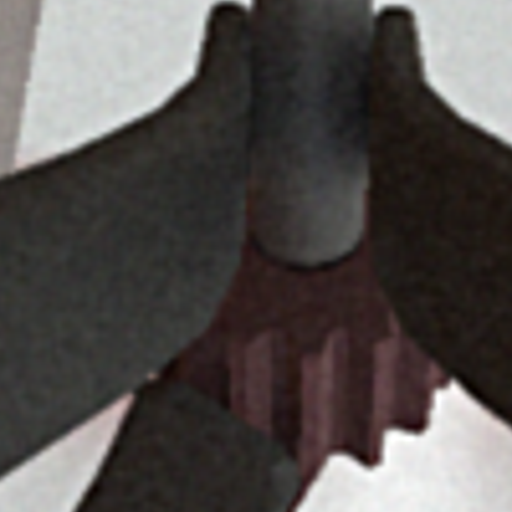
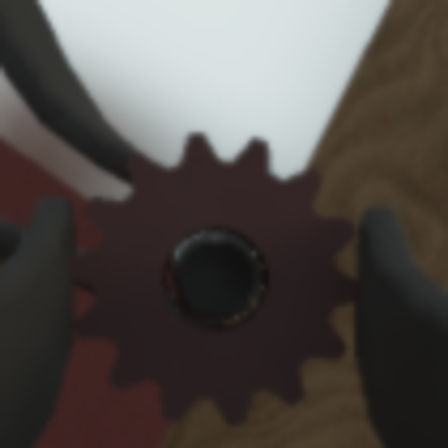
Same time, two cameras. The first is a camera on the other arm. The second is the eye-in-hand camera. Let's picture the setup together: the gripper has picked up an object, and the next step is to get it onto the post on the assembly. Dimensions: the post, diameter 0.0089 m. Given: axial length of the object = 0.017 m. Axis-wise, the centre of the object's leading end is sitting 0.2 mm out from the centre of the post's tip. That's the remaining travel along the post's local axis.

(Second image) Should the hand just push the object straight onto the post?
Yes. It's lined up and straight, so push it straight on.
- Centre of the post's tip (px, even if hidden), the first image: [306, 228]
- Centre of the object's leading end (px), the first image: [305, 230]
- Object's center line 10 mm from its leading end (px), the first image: [303, 310]
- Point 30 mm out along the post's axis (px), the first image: [301, 446]
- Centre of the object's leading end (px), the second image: [215, 278]
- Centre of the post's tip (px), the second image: [216, 277]
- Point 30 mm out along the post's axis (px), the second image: [216, 280]
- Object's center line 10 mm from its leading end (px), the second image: [215, 278]
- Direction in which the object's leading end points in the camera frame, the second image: [-0.04, 0.19, 0.98]
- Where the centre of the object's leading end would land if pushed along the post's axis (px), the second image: [215, 278]
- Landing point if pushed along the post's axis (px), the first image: [305, 229]
